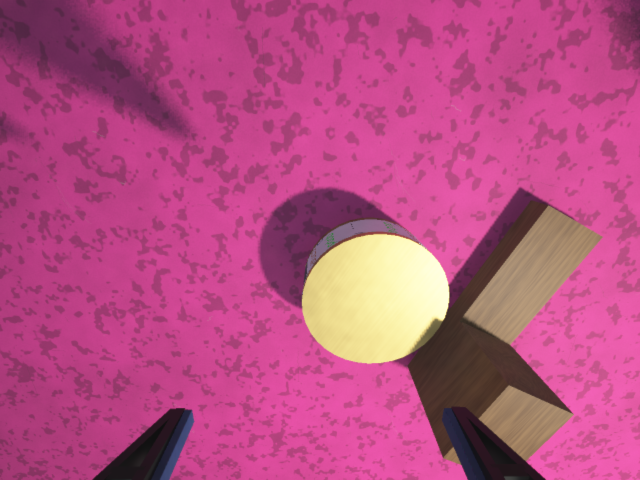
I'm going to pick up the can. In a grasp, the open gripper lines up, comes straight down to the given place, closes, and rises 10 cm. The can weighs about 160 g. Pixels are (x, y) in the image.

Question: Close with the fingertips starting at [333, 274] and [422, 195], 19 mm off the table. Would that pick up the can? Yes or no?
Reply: No
